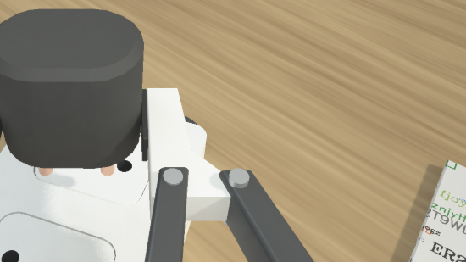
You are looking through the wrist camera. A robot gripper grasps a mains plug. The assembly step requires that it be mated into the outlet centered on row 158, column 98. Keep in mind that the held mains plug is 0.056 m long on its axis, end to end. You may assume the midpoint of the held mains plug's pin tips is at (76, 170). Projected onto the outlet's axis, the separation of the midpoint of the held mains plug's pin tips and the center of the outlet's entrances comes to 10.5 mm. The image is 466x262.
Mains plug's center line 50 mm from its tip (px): (66, 54)
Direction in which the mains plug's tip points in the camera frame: [-0.01, 0.73, 0.68]
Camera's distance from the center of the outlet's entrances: 19.8 cm
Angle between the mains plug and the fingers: 85 deg
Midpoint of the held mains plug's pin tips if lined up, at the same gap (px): (97, 136)
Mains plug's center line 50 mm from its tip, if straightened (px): (67, 41)
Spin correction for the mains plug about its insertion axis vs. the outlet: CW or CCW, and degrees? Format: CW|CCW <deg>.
CW 20
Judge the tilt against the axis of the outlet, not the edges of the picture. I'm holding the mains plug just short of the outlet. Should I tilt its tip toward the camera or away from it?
Toward the camera.
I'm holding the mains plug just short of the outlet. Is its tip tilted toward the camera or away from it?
Away from the camera.
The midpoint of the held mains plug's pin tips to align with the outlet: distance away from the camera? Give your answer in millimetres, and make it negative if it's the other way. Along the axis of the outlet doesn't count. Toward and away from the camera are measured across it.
13.5
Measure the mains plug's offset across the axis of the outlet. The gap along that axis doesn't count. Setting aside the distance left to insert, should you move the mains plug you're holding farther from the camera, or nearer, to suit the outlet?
Farther
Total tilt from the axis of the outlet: 6 deg
